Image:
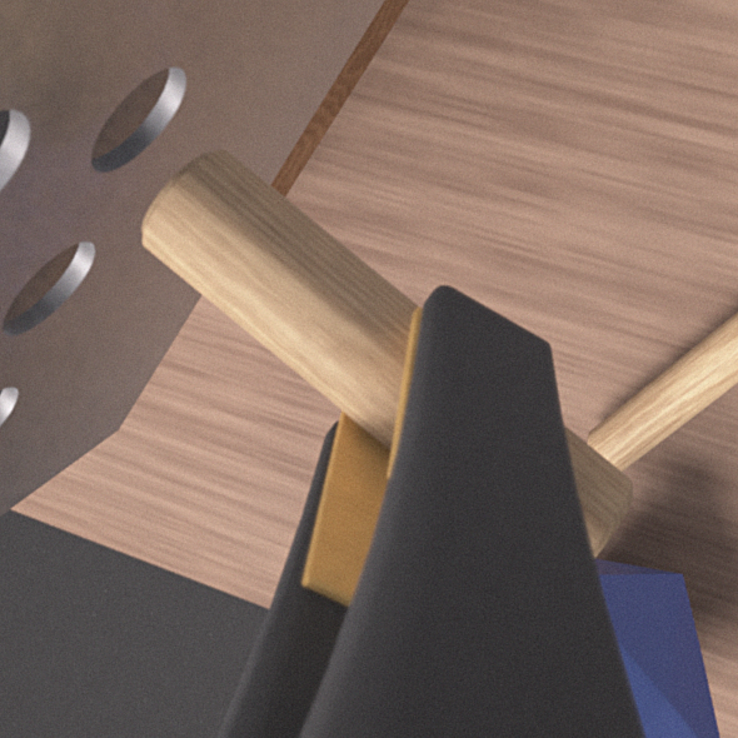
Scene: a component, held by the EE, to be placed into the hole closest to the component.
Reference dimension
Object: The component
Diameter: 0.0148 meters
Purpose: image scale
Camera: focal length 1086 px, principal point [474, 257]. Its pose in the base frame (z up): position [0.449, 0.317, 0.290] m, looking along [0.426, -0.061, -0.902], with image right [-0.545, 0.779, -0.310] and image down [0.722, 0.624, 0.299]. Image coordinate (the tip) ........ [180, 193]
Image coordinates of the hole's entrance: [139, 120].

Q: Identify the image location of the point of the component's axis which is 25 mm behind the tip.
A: [344, 327]
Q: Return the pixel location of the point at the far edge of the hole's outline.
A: [157, 136]
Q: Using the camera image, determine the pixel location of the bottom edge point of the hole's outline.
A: [96, 170]
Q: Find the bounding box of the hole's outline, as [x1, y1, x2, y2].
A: [91, 67, 185, 172]
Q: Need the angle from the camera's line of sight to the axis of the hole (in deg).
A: 69
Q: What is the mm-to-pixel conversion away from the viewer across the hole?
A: 3.2
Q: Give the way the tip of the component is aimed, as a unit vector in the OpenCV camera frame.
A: [-0.78, -0.63, 0.06]
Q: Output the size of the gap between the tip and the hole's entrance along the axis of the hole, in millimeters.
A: 9.6
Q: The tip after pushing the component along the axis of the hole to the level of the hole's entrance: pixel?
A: [118, 143]
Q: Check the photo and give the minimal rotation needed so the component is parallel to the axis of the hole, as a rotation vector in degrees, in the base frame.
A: [0, 0, 0]
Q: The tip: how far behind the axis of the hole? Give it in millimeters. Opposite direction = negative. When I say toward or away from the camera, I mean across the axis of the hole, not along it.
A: -0.3
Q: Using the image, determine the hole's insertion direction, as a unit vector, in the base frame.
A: [0.00, -1.00, 0.00]
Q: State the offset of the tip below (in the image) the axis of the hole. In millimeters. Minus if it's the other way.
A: 3.6
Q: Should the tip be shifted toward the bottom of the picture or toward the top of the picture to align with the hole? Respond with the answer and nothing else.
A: up
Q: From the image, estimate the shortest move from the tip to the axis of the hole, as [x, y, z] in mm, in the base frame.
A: [-2.9, 0.0, -2.2]
